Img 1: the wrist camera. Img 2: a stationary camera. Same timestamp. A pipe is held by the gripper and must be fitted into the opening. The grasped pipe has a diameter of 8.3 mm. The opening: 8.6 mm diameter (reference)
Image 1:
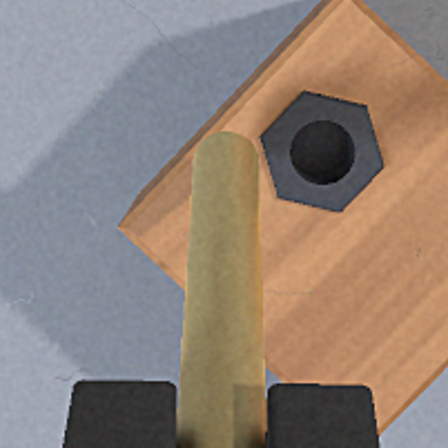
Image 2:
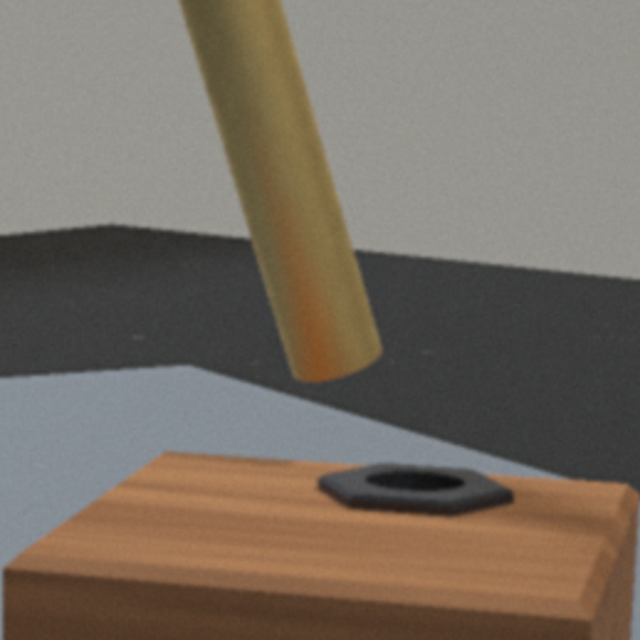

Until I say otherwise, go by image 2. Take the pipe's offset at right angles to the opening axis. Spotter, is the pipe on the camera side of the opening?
No

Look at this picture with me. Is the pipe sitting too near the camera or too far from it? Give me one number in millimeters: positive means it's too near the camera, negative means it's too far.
-10.3 mm

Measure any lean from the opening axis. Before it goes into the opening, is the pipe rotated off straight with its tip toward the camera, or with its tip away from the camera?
It's rotated with its tip away from the camera.

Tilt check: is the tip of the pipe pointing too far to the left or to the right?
right

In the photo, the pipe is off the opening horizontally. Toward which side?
The left side

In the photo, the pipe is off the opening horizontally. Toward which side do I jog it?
The right side
